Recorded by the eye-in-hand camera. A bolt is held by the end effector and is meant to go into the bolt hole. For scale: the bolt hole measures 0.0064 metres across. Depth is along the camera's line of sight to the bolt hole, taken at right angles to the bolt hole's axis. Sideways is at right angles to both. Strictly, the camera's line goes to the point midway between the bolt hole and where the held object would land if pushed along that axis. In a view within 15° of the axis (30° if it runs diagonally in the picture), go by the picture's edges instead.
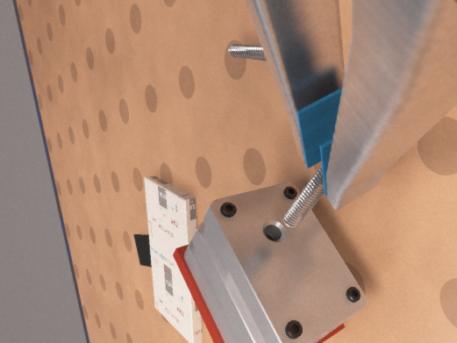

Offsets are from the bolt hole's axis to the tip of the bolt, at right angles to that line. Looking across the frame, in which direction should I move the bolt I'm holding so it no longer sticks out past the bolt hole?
To the left.
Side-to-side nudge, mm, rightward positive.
-2.0 mm
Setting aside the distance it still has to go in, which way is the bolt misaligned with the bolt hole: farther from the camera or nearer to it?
Nearer
